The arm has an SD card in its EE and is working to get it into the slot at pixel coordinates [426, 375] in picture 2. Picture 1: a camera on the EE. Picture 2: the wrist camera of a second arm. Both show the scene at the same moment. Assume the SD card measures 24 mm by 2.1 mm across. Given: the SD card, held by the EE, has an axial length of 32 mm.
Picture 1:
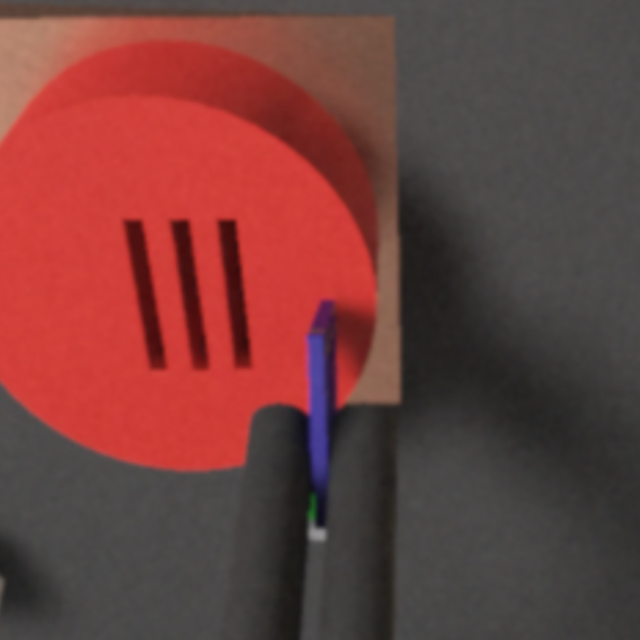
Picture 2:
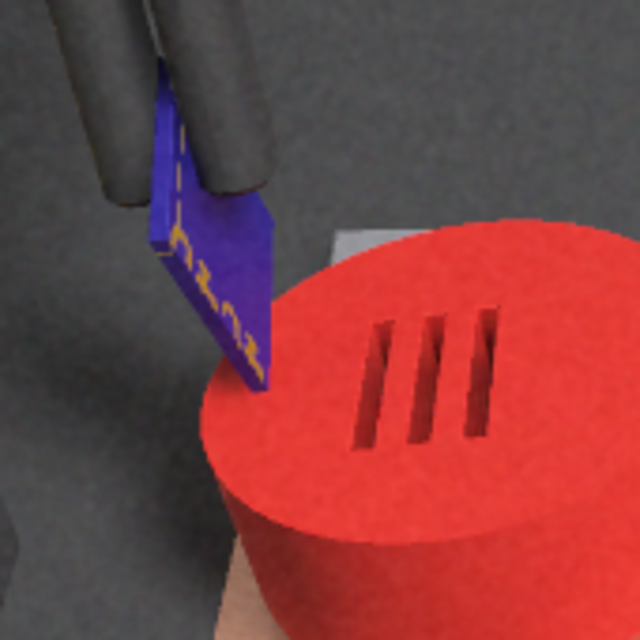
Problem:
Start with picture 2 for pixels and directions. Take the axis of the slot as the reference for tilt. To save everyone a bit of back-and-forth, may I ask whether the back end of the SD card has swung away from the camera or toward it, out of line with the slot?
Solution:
Toward
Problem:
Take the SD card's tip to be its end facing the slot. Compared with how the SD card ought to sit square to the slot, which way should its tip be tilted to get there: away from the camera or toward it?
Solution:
Toward it
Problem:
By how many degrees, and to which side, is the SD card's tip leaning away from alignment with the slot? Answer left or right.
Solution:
7 degrees, right
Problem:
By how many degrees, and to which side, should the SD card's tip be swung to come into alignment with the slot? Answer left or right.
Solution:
7 degrees, left
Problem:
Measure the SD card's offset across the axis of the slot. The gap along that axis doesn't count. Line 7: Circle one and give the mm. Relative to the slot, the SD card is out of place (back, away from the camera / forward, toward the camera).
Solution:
Back, away from the camera, 16.3 mm
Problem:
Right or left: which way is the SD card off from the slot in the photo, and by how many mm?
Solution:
Left, 15.7 mm
